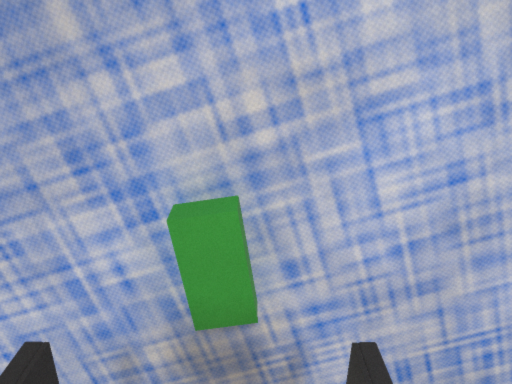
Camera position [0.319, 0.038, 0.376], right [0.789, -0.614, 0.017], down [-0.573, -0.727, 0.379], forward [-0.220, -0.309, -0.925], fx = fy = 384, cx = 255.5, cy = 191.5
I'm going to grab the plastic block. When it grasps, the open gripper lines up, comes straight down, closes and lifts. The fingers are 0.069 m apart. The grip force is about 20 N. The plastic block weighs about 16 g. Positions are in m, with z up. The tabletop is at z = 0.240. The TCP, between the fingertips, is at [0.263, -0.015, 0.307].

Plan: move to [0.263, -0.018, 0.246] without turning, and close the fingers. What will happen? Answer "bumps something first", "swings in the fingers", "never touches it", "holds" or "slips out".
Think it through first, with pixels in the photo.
Open fingertips: [136, 251] and [314, 252]
Their height above the table: 0.006 m
Way in: clear.
The fingers overlap it by 0.008 m from their tips.
Width at the pads: 0.026 m
Once gripped, the pads press on it head-on.
Weight: about 16 g
Center of mass: [216, 264], 0.005 m horizontally from the middle of where it's gripped
The pads can hold that.
Answer: holds

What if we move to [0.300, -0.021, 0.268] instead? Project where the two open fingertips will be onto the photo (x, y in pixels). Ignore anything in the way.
[207, 228] and [425, 230]

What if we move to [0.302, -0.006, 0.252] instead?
[187, 174] and [389, 176]
